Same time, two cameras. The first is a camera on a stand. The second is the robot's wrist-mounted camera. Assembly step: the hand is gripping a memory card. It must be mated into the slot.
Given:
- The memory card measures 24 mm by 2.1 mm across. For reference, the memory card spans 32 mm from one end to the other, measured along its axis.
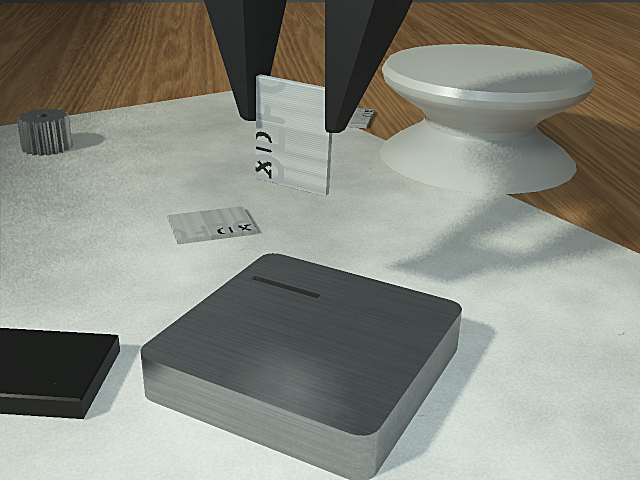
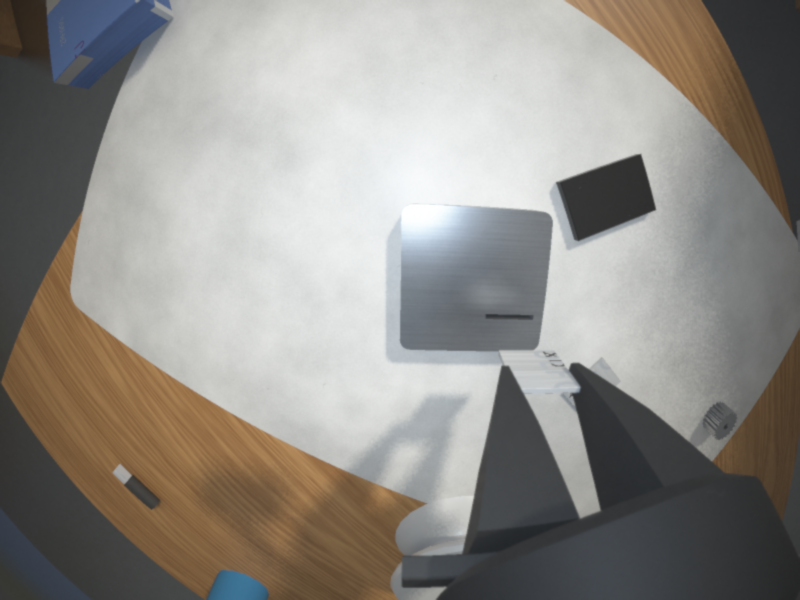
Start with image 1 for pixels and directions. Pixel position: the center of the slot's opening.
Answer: [284, 286]
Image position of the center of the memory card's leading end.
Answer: [291, 186]
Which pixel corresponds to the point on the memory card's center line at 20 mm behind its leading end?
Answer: [293, 123]
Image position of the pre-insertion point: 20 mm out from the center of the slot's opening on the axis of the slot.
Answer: [284, 229]
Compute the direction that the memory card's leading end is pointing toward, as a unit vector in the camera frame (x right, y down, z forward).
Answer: [-0.05, 0.88, 0.47]
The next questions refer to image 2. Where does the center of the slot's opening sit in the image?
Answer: [509, 317]
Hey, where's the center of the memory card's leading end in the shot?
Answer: [526, 352]
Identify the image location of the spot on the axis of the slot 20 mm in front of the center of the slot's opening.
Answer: [520, 332]
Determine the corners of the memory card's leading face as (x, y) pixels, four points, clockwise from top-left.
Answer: [498, 350], [554, 350], [553, 354], [498, 354]
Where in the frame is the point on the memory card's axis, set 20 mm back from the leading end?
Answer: [539, 374]
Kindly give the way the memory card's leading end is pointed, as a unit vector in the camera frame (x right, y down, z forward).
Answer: [0.08, -0.28, 0.96]
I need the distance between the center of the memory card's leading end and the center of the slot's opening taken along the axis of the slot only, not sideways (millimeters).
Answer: 33
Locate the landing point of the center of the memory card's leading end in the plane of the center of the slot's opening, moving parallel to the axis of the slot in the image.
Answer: [508, 324]
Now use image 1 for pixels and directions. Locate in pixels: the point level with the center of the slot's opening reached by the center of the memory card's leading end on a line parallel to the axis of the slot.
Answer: [291, 281]
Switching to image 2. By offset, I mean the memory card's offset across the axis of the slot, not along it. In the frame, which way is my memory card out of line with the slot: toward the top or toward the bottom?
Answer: bottom
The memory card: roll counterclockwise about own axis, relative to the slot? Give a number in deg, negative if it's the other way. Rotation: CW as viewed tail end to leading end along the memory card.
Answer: 1
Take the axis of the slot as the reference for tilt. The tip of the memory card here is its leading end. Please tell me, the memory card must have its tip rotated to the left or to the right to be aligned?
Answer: To the left.
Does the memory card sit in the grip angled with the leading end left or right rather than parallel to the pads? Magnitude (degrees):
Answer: 4 degrees right
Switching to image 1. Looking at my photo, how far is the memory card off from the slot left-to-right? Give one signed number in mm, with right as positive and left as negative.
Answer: +2 mm
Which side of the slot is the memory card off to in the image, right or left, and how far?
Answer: Right, 2 mm
